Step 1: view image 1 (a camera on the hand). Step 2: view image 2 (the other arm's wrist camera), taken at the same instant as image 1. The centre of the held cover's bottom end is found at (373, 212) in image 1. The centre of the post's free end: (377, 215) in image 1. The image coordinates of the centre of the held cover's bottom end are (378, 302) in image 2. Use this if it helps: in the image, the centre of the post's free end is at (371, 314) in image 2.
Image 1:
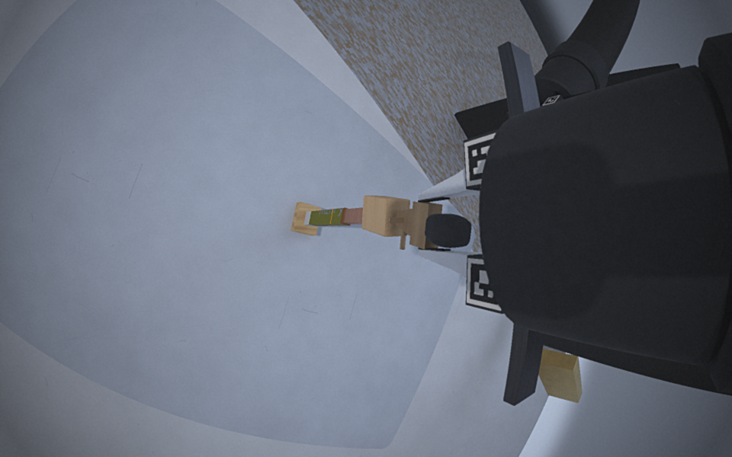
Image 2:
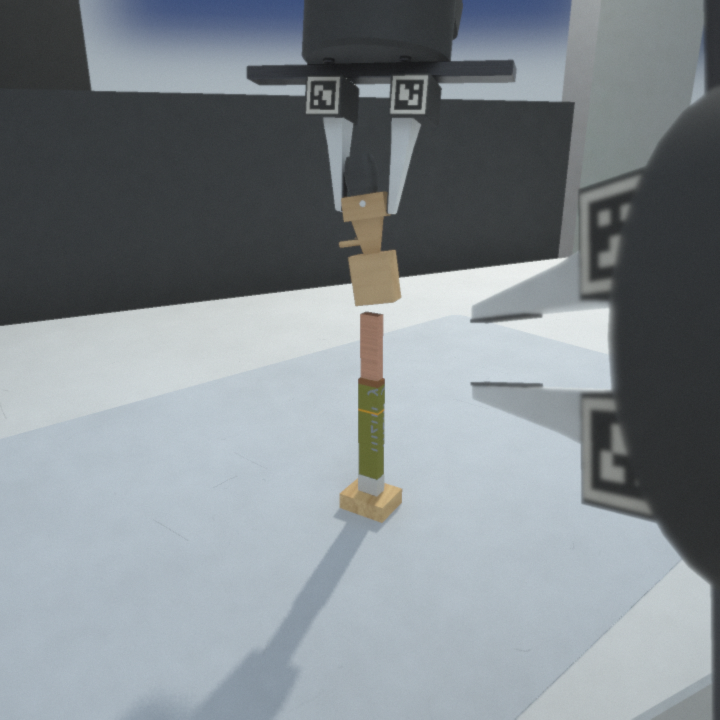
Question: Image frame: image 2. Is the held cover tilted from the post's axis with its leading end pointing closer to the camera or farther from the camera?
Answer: Closer
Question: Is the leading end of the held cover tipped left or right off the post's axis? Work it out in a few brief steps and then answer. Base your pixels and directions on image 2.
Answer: Leading end at (378, 302)
50 mm back along its center line: (364, 194)
If it were straight, that would be at (379, 193)
The difference has a component of 15.4 px left
At about 2.22 px/mm, that's 15.4 / 2.22 = 6.9 mm
Its tail end leans asin(6.9 / 50) = 8° that way, so its leading end points right
Answer: Right
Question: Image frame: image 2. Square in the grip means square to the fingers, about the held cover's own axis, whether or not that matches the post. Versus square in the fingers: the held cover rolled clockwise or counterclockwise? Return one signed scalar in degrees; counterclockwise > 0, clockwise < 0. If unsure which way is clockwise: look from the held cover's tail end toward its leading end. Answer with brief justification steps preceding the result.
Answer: Across its leading end, its midline runs from (359, 304) to (398, 300)
Square in the fingers, that would run from (359, 303) to (398, 300)
So it's rolled about 2° counterclockwise
Answer: +2
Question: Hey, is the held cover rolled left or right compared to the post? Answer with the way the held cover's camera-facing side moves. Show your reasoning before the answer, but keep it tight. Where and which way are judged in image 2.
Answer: Across its leading end, its midline runs from (359, 304) to (398, 300)
Matched to the post, that would run from (361, 303) to (396, 301)
So it's rolled about 15° right
Answer: Right
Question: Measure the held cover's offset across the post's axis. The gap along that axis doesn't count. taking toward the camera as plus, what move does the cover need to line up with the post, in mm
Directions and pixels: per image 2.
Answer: +5.5 mm
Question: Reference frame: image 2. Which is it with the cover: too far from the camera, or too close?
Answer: Too far from the camera, 5.5 mm.
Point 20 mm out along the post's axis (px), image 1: (400, 213)
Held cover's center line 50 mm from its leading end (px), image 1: (434, 226)
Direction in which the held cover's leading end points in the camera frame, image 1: [-0.52, -0.17, 0.84]
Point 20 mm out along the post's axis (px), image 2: (371, 271)
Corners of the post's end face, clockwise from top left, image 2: (360, 313), (365, 311), (383, 314), (377, 316)
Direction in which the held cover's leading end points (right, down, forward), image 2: [0.14, 0.97, 0.21]
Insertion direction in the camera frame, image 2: [0.00, 0.94, 0.34]
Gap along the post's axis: 4.3 mm
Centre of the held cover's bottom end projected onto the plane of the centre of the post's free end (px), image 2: (378, 310)
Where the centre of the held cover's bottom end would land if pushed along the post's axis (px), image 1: (369, 212)
